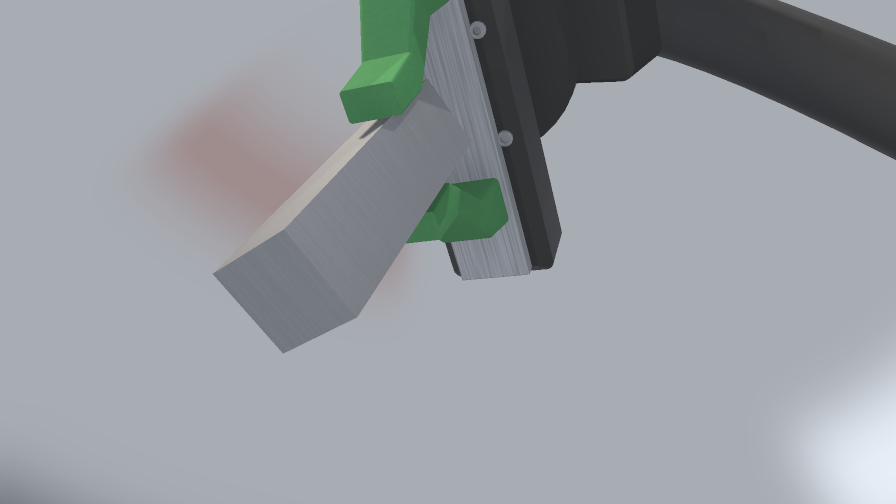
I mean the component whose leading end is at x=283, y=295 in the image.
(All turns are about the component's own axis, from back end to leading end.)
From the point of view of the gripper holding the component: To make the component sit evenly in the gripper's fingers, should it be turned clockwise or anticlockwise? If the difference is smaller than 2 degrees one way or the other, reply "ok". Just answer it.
Anticlockwise

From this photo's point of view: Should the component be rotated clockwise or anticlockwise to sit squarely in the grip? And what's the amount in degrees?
Clockwise, 21 degrees

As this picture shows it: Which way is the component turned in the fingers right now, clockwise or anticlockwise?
Anticlockwise

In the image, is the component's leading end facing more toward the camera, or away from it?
Toward
